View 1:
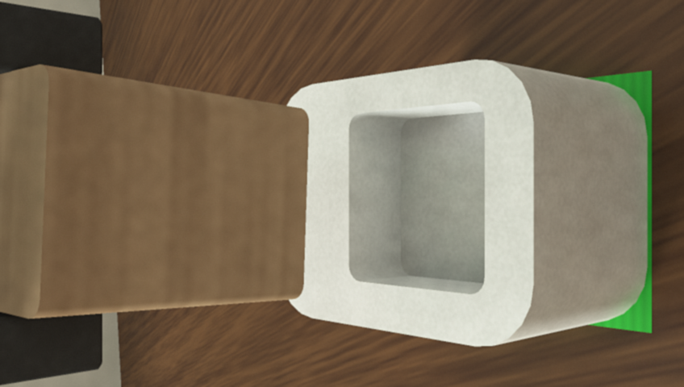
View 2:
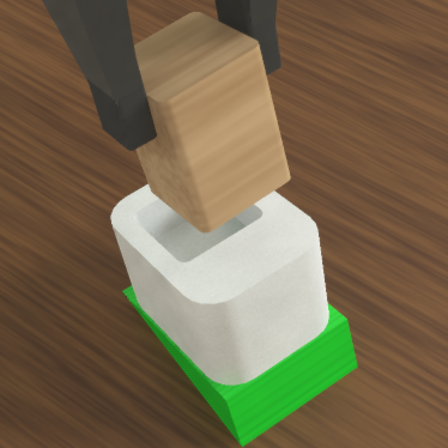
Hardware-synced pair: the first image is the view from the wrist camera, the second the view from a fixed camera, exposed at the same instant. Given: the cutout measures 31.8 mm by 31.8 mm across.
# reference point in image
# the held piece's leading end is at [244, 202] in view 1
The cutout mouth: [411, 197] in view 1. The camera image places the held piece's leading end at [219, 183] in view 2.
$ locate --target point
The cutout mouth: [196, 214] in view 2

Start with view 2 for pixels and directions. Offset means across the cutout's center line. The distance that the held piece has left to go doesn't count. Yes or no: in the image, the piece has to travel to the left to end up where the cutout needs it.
Yes

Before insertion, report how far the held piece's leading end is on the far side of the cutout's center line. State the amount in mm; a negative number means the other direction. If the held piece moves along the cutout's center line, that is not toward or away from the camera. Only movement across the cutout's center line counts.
-15.8

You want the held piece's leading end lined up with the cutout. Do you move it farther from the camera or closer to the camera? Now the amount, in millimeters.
Farther, 15.8 mm

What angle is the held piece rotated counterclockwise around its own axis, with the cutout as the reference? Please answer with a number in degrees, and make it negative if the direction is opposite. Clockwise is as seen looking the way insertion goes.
0

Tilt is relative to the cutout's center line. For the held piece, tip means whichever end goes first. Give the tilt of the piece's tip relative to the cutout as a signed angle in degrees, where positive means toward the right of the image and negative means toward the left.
+4°

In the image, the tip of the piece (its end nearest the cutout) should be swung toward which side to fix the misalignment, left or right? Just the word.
left
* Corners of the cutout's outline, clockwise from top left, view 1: [348, 114], [484, 100], [484, 296], [348, 280]
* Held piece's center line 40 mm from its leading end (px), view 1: [16, 192]
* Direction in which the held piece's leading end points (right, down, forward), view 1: [0.69, 0.04, 0.72]
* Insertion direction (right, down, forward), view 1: [0.73, 0.00, 0.69]
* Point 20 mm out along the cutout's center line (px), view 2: [184, 166]
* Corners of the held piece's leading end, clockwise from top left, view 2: [147, 189], [231, 136], [294, 177], [205, 235]
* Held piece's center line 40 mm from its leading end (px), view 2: [183, 66]
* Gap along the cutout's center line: 23.1 mm
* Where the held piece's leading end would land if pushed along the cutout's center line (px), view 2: [231, 241]
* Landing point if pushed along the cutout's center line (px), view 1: [341, 201]
